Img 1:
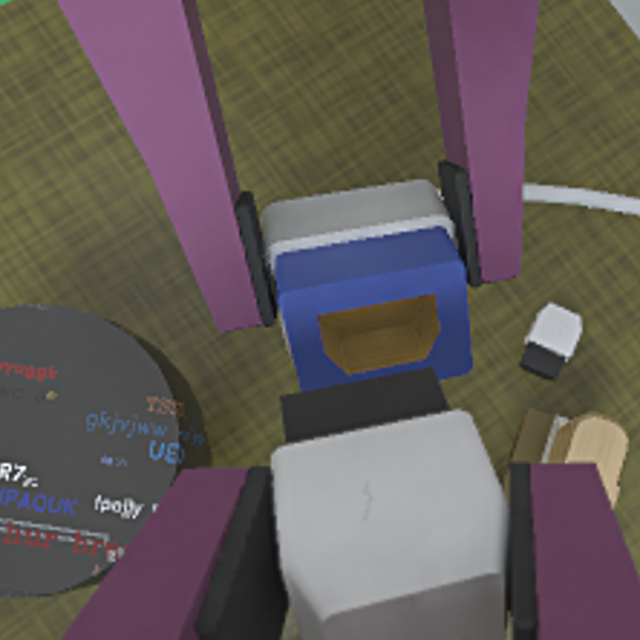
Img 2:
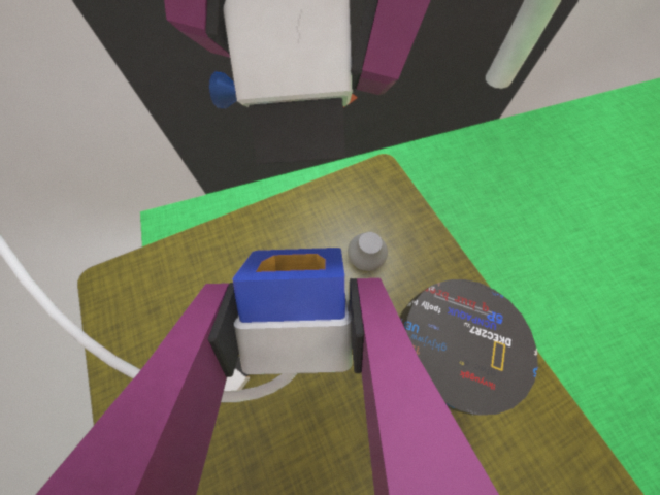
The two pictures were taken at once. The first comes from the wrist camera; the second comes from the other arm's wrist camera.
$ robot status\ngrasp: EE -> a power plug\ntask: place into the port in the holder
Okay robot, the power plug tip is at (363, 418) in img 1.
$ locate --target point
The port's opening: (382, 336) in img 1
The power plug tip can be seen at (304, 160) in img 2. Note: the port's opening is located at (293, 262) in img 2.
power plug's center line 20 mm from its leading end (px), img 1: (394, 540)
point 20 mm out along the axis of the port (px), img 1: (404, 416)
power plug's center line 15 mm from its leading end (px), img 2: (297, 83)
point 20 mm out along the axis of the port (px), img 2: (286, 190)
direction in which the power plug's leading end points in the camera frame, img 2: [0.07, 0.94, 0.33]
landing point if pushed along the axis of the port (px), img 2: (311, 272)
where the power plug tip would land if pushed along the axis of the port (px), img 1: (338, 301)

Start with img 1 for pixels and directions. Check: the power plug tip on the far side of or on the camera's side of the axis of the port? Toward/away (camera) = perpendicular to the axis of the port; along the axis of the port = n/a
camera's side

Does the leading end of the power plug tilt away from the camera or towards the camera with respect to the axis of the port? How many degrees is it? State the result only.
0.0°

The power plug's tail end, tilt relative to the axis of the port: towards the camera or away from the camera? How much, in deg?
0.0°

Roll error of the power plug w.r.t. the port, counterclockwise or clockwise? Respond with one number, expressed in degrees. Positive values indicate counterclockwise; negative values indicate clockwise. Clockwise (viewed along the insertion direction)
-2.0

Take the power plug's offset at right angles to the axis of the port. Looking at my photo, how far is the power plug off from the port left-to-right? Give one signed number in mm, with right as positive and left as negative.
-5.2 mm

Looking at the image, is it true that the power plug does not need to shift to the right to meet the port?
No
